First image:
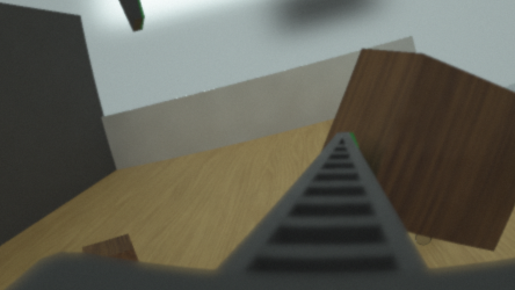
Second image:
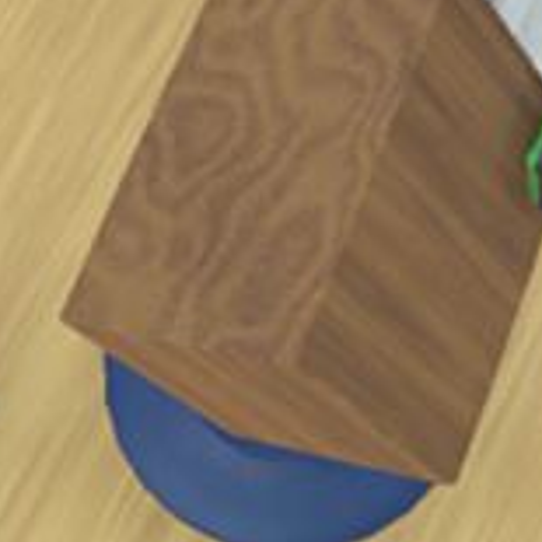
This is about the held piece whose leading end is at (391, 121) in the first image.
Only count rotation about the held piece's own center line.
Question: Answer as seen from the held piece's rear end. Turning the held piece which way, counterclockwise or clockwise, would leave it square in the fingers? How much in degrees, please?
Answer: counterclockwise, 22 degrees
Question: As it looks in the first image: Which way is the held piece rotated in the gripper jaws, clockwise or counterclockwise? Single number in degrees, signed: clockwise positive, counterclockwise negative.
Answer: 22
